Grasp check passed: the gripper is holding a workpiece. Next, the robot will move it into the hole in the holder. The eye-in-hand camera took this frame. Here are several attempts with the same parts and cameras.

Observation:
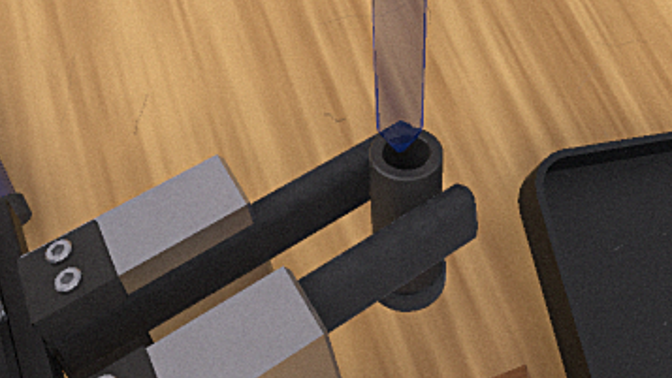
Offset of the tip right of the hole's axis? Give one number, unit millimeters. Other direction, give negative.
-1.4
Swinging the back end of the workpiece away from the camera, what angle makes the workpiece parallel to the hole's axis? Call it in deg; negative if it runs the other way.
13

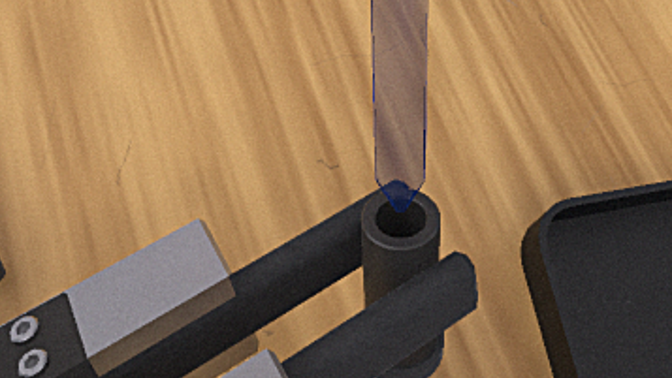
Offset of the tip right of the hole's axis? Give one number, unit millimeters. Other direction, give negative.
0.0
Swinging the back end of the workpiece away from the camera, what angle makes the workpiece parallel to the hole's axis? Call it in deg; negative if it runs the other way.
0

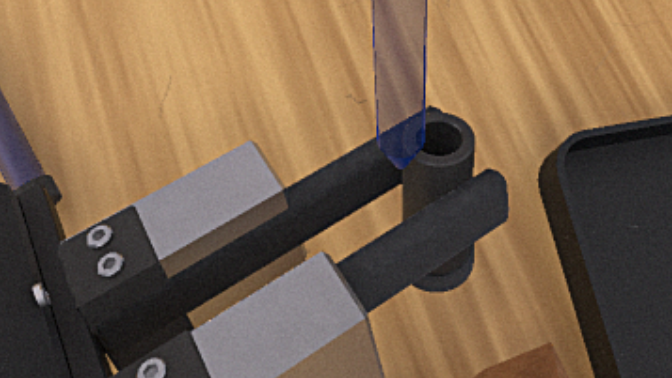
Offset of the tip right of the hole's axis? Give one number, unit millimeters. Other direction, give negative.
-8.1
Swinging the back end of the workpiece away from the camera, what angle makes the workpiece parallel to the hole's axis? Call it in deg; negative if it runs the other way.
7

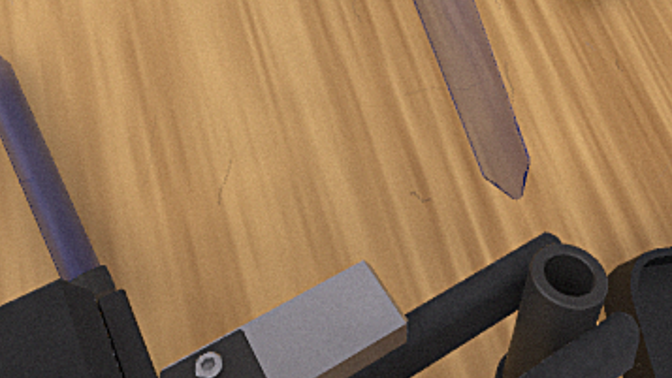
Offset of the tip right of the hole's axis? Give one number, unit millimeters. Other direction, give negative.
-14.1
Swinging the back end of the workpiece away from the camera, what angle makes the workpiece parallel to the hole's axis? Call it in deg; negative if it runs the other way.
9

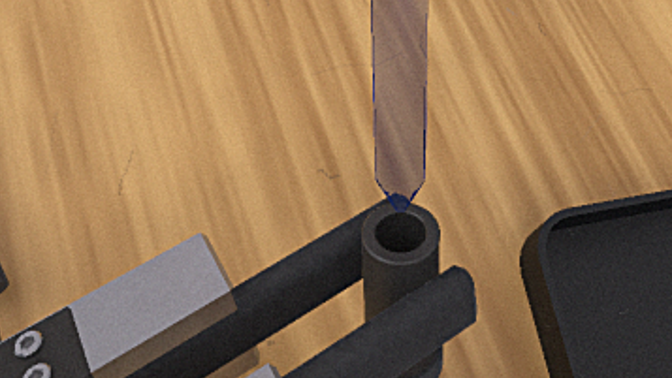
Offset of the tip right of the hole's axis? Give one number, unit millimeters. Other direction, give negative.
0.0
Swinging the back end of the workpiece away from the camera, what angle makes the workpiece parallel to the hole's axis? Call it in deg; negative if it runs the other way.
0

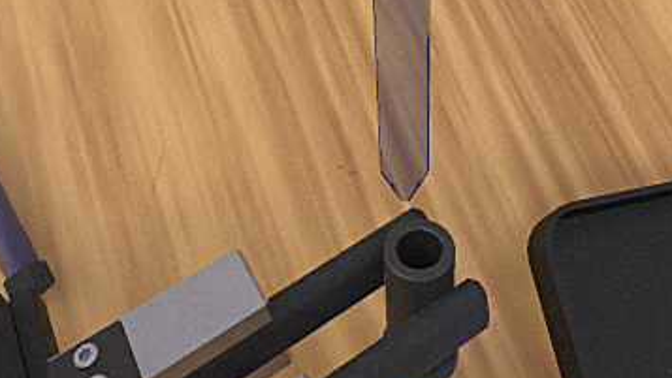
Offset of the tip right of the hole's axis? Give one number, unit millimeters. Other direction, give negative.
-2.9
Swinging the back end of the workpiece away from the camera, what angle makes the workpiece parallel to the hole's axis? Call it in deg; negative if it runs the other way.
-1

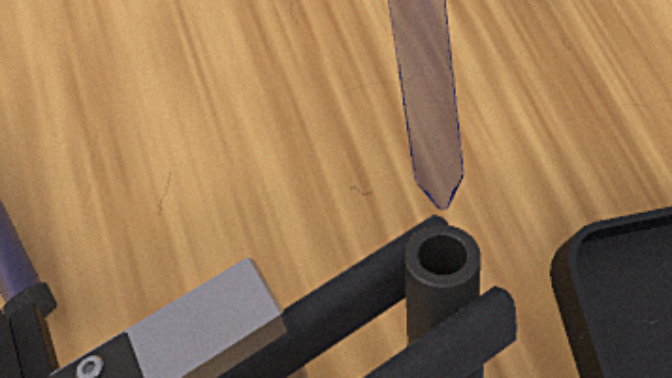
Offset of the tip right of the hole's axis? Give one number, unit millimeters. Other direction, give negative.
0.1
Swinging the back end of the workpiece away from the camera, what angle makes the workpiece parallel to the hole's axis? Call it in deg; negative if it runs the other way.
0

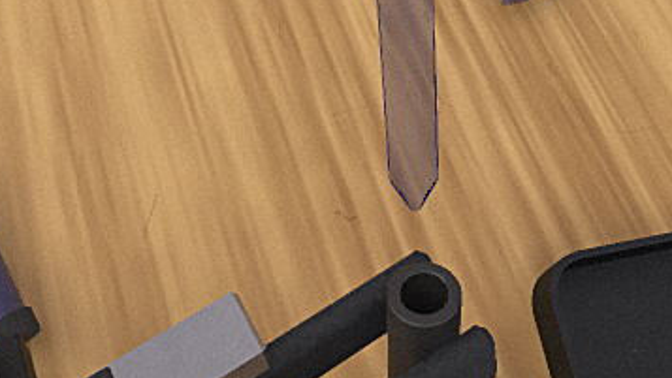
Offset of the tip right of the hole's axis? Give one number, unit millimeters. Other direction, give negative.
-2.1
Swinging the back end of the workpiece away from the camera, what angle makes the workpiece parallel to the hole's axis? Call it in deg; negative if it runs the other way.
0
